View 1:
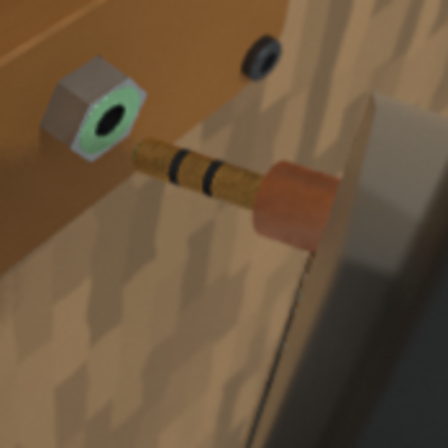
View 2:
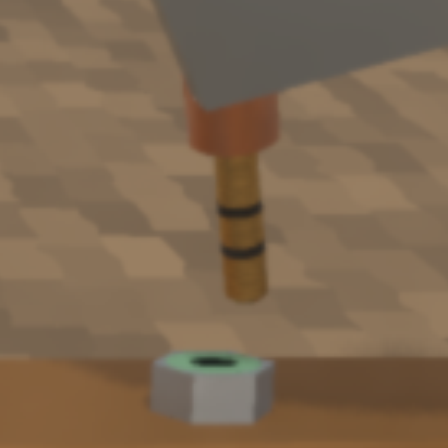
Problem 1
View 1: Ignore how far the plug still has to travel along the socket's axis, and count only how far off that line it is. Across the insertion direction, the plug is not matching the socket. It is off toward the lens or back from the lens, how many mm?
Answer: Toward the lens, 2.6 mm.

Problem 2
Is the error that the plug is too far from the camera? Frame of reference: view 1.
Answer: No

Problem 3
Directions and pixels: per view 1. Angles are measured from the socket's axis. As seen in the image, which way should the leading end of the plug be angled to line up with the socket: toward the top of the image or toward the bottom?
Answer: top

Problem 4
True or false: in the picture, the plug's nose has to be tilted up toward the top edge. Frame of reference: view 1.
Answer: True

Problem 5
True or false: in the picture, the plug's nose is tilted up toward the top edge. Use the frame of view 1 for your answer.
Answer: False

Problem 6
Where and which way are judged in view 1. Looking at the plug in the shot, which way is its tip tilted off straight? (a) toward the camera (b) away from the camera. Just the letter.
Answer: b
